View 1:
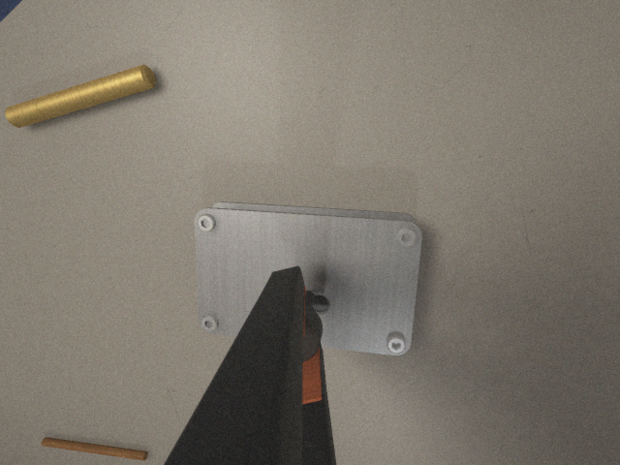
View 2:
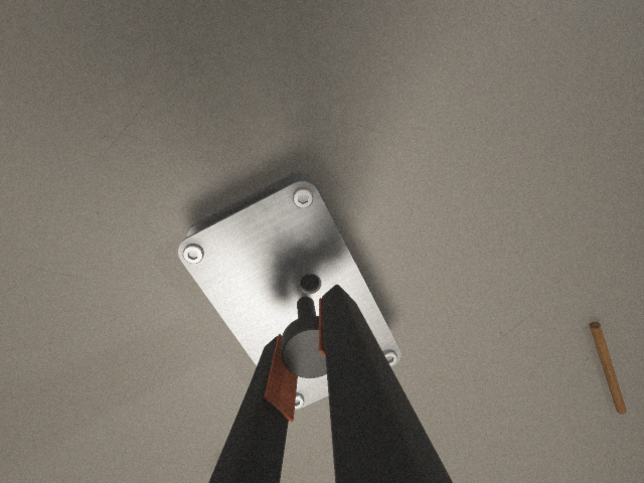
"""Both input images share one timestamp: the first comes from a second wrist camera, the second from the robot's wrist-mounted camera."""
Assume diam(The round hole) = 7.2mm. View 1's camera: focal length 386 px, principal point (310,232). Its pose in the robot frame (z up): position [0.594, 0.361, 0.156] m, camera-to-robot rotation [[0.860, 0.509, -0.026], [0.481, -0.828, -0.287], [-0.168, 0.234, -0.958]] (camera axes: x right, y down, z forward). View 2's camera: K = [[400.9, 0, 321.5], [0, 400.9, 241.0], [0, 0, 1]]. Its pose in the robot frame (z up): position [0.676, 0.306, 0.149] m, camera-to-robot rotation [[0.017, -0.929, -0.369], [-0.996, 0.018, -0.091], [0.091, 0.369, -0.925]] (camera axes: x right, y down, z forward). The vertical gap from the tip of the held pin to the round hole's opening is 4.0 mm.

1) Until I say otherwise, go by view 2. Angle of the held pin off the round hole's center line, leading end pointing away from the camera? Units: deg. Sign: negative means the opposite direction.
1
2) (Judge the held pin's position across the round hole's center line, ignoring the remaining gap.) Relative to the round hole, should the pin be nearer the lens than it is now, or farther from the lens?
Nearer
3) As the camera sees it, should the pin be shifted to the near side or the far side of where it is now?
the near side
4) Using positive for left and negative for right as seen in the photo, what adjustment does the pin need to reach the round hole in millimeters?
-2.5 mm
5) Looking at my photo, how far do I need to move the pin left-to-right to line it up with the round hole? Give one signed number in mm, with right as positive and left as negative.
+2.5 mm
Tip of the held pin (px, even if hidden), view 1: (307,297)
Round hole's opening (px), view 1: (319,304)
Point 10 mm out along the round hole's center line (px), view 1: (315,315)
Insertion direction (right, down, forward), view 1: [0.17, -0.23, 0.96]
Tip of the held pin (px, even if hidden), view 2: (305,303)
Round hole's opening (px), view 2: (310,283)
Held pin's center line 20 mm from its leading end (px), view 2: (309,334)
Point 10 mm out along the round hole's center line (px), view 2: (311,297)
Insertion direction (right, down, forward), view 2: [-0.09, -0.37, 0.92]
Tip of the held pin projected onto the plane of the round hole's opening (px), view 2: (304,297)
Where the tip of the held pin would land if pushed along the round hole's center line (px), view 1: (309,293)
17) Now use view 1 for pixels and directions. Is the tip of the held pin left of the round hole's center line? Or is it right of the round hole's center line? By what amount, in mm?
5.2 mm left
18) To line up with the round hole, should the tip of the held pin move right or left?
Right
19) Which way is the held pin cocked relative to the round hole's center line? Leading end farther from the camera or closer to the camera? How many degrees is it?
1° closer
